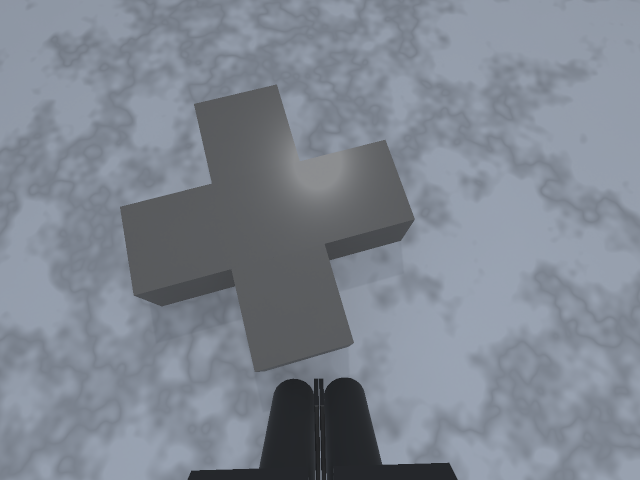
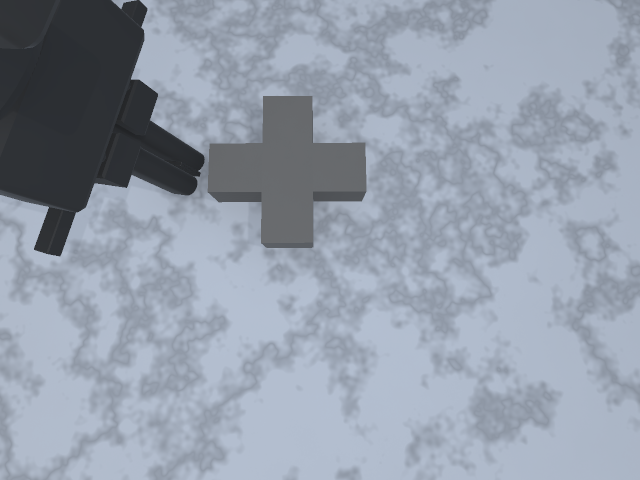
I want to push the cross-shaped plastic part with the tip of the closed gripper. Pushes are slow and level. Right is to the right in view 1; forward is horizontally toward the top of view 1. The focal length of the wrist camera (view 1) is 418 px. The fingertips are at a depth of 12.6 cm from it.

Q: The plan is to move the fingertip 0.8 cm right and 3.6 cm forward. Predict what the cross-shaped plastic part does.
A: It slides, and turns counterclockwise by about 15° (seen from above).
